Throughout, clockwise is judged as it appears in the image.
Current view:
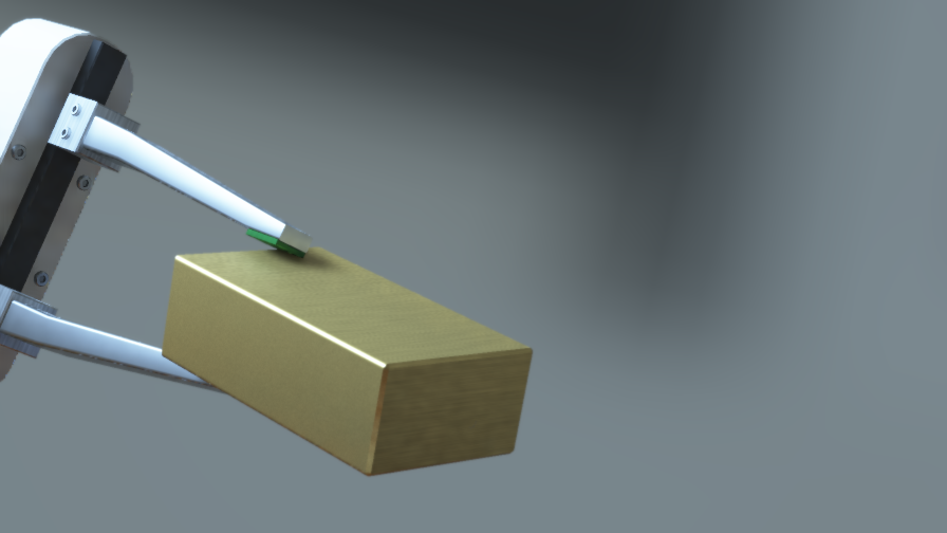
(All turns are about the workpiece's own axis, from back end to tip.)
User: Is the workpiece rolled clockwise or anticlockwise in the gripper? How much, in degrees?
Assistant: 23° anticlockwise
